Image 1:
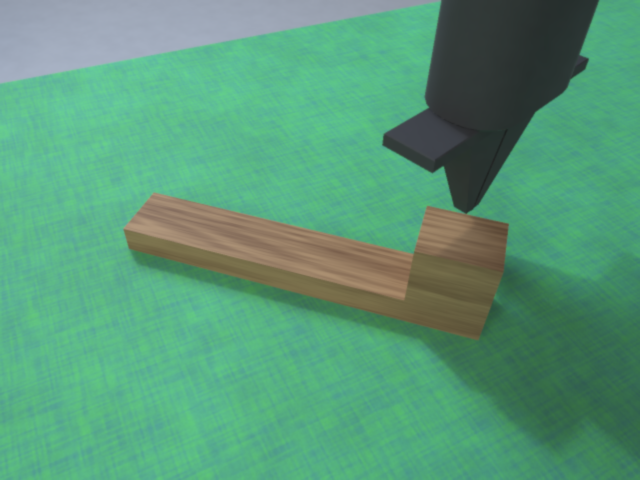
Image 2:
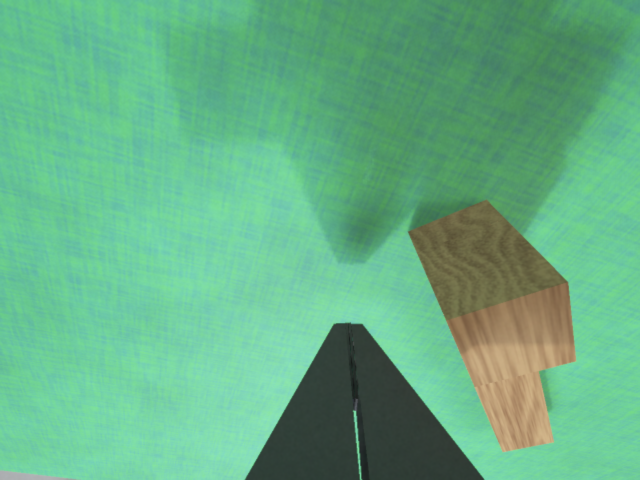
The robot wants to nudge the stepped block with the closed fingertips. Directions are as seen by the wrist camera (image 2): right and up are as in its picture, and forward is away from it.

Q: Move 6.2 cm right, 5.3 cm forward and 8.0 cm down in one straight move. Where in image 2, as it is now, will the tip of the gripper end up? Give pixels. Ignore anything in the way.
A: (452, 447)

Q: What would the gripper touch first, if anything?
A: Nothing

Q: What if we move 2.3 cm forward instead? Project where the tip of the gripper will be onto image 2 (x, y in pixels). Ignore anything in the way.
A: (342, 313)

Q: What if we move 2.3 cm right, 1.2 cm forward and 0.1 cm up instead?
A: (400, 317)

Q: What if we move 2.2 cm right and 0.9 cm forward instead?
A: (399, 321)

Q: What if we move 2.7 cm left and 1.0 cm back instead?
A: (270, 336)
